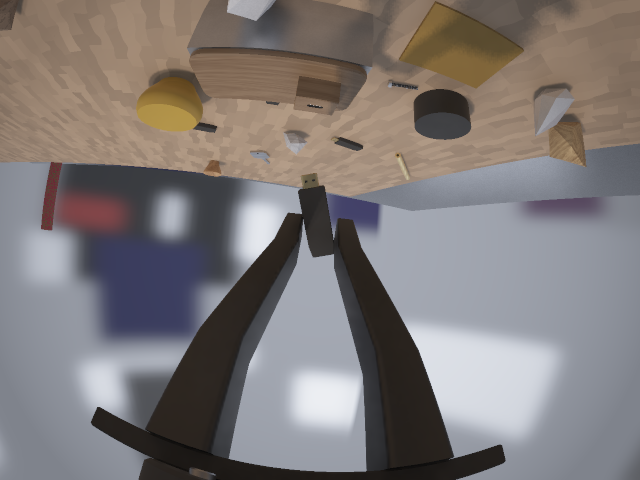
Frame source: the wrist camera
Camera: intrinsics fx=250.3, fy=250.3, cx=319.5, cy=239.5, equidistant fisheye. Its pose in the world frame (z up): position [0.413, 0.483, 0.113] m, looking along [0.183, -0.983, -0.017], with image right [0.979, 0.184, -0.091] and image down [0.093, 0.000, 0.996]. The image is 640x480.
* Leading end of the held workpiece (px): (308, 174)
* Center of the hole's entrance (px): (315, 106)
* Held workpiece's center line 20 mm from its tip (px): (315, 212)
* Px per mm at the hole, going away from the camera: 0.8
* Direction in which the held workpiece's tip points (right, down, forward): [-0.17, -0.93, -0.33]
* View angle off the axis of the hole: 63°
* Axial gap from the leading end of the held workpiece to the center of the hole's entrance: 38 mm
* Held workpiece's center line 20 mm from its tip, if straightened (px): (304, 214)
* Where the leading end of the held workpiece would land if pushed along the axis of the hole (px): (316, 106)
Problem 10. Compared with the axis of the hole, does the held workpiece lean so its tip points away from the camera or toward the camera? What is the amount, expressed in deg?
Toward, 16°
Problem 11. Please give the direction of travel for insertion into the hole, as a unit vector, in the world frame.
[0.00, 0.07, -1.00]
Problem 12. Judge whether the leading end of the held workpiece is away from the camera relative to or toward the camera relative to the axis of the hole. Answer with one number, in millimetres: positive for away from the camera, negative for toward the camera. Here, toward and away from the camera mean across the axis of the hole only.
0
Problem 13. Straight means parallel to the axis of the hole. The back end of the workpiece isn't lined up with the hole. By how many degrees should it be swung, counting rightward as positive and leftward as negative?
-17°
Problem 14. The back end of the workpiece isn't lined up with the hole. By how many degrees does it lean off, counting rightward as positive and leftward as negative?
+17°
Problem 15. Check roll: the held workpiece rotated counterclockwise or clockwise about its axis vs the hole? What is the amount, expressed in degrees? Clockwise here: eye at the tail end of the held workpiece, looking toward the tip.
Can't tell exactly from this view: probably between 4° counterclockwise and 32° counterclockwise. A closer look or another angle would help.
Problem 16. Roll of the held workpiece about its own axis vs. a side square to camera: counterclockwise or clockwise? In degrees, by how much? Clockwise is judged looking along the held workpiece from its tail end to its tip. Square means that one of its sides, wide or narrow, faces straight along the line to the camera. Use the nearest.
Can't tell exactly from this view: probably between 17° clockwise and 11° counterclockwise. A closer look or another angle would help.
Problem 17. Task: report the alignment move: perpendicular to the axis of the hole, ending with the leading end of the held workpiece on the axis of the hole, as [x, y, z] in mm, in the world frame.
[-0.9, 0.0, 0.0]
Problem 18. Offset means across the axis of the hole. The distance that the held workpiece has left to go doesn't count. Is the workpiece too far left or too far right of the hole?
right
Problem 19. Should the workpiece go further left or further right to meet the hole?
left
